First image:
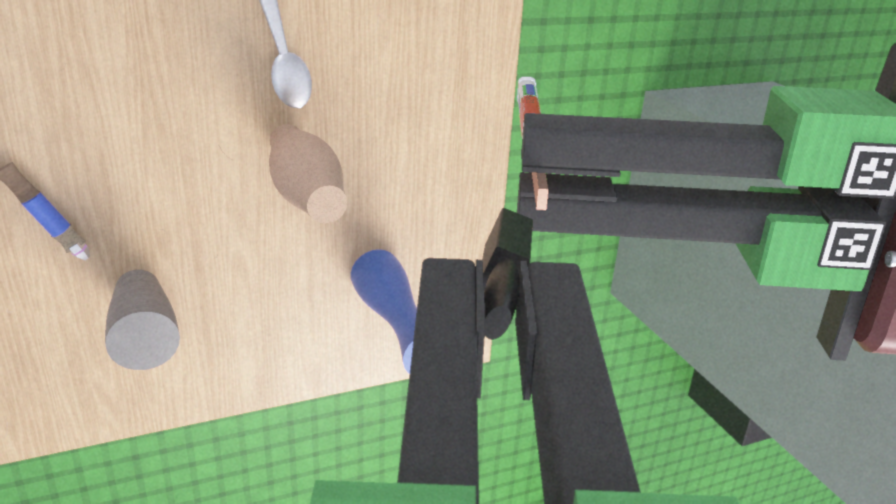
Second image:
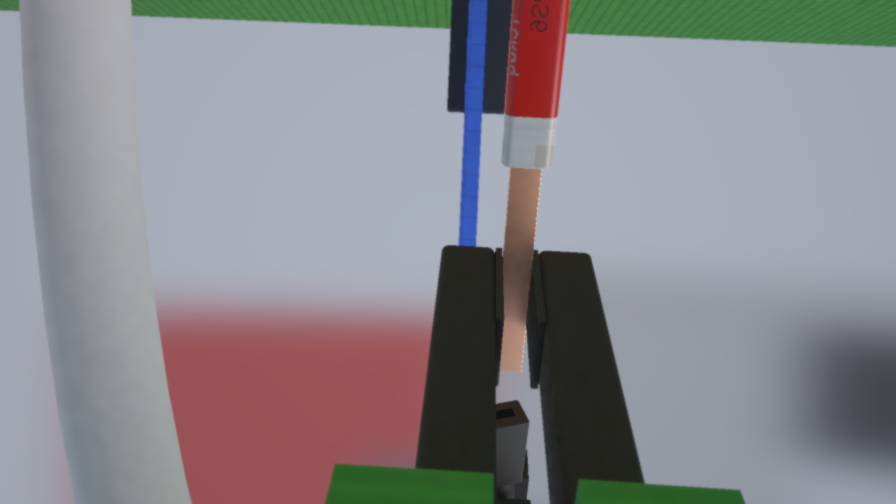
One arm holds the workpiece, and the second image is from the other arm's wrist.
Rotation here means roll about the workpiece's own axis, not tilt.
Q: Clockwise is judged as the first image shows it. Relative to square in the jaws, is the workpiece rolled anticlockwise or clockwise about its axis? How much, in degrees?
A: 19 degrees clockwise

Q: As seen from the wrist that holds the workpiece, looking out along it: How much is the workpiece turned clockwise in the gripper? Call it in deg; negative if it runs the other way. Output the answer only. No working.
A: 19

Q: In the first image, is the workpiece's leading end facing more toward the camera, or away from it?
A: away

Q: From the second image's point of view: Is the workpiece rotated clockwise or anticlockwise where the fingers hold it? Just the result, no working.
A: anticlockwise

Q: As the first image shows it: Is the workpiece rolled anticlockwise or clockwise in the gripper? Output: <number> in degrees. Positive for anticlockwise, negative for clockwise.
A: -19
